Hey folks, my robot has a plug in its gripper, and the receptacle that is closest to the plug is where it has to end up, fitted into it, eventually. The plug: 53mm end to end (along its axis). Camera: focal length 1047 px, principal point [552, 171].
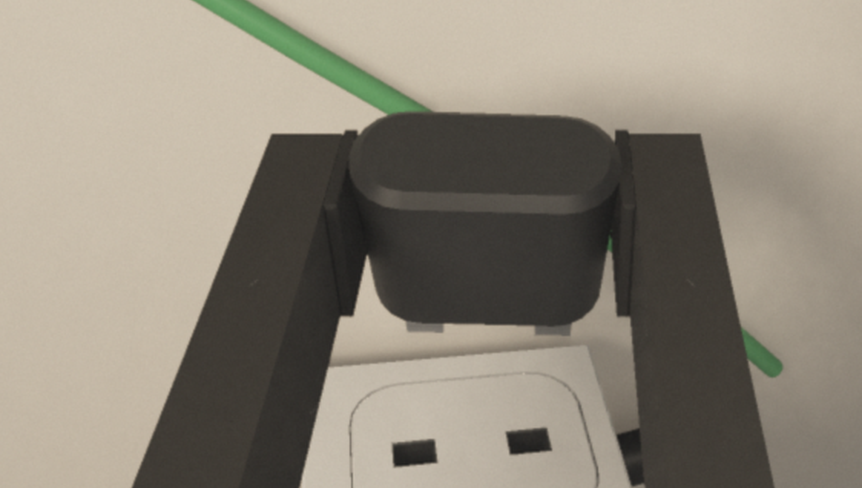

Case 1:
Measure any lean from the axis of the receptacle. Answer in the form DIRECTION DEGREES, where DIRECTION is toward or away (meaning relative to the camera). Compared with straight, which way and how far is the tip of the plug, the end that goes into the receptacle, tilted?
away 22
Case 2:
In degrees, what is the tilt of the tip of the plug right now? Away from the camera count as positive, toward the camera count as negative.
+22°
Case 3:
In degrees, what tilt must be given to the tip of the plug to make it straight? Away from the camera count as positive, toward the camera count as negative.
-22°
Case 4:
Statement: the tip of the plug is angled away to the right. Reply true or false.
true
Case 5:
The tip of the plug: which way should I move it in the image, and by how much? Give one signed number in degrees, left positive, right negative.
2°
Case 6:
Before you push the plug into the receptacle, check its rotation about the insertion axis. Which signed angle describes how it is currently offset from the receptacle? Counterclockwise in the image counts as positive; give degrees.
-10°
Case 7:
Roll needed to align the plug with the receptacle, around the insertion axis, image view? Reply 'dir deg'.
ccw 10
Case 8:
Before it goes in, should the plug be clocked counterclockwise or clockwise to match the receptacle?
counterclockwise
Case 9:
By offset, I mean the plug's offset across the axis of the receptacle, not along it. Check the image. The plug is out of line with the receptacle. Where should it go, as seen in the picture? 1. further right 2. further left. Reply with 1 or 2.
2
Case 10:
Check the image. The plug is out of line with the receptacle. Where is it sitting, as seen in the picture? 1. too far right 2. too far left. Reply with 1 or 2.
1
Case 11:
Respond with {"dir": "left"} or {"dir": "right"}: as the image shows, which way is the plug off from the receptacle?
{"dir": "right"}
